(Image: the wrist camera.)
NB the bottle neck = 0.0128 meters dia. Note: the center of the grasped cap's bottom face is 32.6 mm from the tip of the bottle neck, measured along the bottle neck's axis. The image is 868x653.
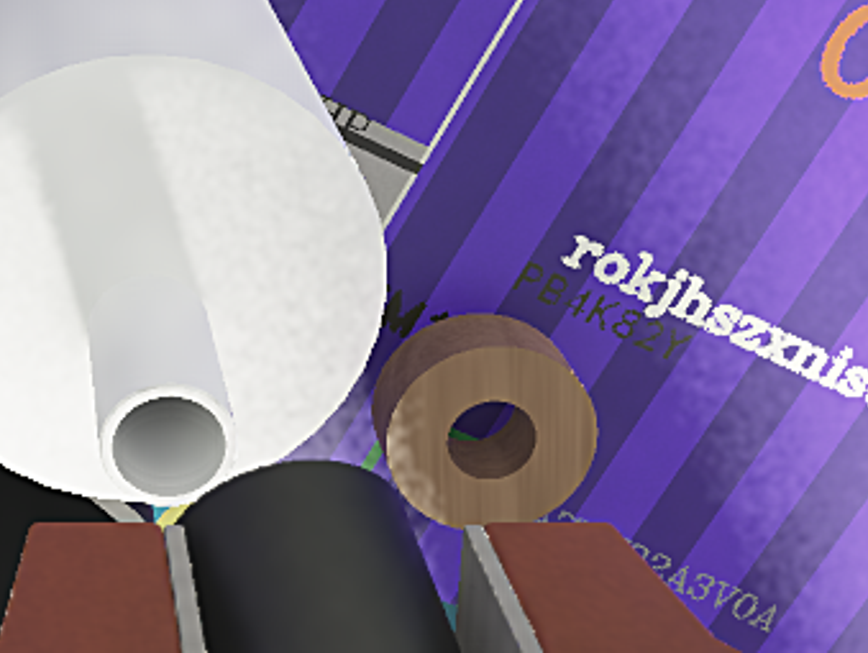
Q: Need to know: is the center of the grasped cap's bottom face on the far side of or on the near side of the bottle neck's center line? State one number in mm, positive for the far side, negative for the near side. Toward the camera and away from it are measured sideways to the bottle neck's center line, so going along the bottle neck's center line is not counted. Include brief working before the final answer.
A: Leading end at (282, 537), bottle neck at (168, 447)
Gap along the axis ≈ 32.6 mm
Pushed straight on, it lands at (215, 288)
Its miss has a component of 147.0 px to the near side
Scale that way ≈ 9.92 px/mm
Offset = 147.0 / 9.92 = 14.8 mm
Final answer: -14.8
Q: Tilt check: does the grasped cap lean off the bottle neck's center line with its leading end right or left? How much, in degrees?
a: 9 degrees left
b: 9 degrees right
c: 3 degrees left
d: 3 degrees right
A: c
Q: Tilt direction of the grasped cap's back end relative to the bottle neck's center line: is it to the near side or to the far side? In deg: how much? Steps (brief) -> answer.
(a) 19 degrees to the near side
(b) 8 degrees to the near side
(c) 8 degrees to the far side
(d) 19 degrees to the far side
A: If it were straight, the grasped cap would be seen about 39° from end-on
It's seen about 58° from end-on
Its back end leans 58 - 39 = 19° to the far side, so its leading end points to the near side
Final answer: d
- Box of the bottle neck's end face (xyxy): [99, 385, 238, 507]
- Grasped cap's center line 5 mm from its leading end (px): (304, 608)
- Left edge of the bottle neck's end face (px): (100, 460)
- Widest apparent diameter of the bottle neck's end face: 140 px
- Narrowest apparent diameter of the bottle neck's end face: 122 px
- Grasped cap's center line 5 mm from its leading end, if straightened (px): (297, 591)
